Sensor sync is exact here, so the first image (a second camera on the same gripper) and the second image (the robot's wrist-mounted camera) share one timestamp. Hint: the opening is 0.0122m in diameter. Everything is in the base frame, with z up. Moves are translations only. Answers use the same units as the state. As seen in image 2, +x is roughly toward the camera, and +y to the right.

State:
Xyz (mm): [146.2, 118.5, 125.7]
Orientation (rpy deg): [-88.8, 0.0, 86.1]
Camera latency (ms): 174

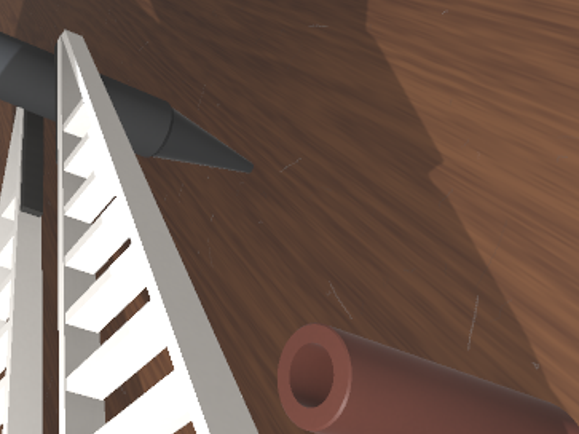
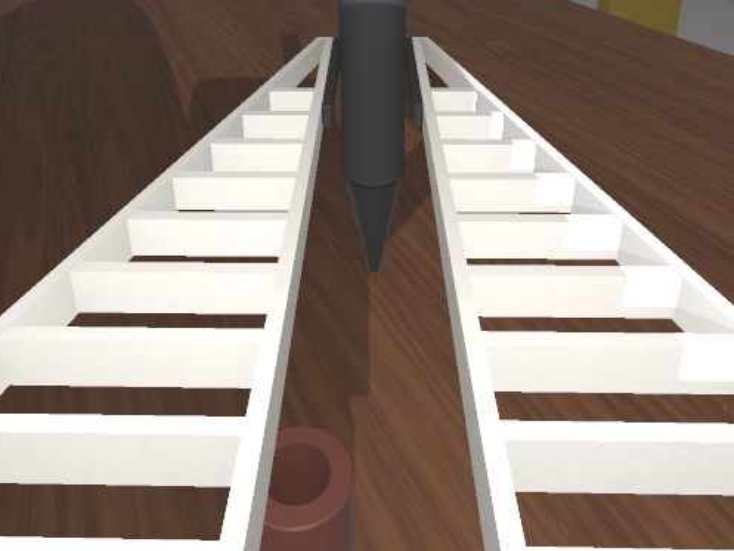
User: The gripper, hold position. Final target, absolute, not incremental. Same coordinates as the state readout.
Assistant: [146.2, 118.5, 125.7]
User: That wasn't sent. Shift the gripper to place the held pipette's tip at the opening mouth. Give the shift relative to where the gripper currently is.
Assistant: [35.7, -16.2, -15.6]
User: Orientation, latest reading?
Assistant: [-88.8, 0.0, 86.1]
